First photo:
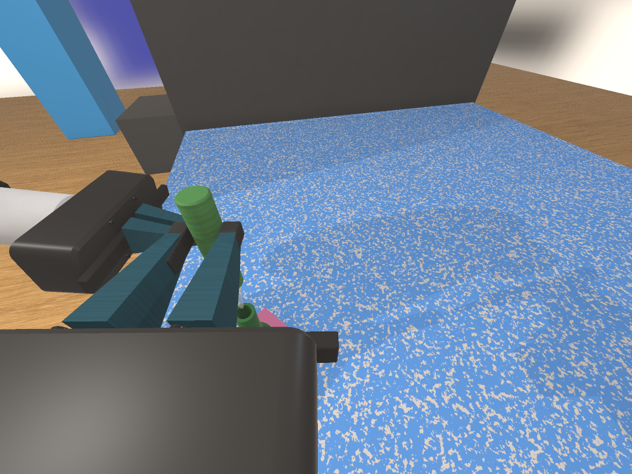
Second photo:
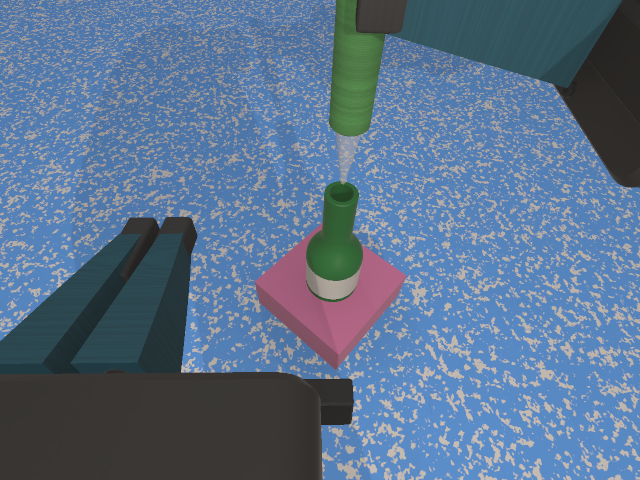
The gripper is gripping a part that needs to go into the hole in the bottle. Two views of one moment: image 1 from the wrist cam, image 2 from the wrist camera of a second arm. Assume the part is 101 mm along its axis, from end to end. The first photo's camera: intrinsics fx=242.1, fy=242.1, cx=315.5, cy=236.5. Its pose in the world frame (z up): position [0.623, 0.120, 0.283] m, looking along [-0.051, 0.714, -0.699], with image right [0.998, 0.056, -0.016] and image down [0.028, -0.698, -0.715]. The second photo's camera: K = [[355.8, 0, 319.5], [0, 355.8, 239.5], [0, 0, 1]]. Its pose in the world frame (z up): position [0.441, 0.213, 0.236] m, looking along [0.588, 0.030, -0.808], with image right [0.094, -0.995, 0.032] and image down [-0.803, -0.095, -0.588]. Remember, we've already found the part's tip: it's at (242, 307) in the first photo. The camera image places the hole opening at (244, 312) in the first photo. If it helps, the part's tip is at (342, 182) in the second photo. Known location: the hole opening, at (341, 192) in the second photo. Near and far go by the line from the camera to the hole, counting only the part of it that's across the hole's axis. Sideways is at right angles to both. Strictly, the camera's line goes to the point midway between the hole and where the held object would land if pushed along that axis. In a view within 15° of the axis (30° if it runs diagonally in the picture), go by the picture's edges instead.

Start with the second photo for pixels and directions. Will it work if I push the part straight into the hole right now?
Yes. It's lined up and straight, so slide it straight in.
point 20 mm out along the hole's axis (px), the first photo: (237, 298)
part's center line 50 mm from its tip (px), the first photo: (223, 264)
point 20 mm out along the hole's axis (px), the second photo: (345, 160)
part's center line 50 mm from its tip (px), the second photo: (354, 79)
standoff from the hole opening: 7.0 mm
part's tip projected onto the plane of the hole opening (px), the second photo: (341, 193)
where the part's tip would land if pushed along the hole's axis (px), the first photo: (244, 311)
